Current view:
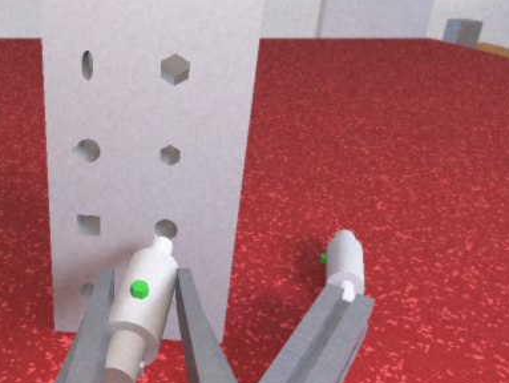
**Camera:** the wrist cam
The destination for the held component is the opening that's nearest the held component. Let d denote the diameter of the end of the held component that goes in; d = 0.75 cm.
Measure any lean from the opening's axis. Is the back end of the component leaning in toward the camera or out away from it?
away
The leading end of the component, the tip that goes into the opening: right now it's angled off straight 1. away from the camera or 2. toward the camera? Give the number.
2
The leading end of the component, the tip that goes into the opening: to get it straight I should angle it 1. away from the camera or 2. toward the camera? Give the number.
1
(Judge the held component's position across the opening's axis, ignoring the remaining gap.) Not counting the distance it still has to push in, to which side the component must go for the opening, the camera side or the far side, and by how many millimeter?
To the camera side, 2 mm.
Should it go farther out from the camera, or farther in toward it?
Farther in toward the camera, 2 mm.
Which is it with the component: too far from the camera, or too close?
Too far from the camera, 2 mm.
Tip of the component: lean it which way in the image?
Left
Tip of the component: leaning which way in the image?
Right
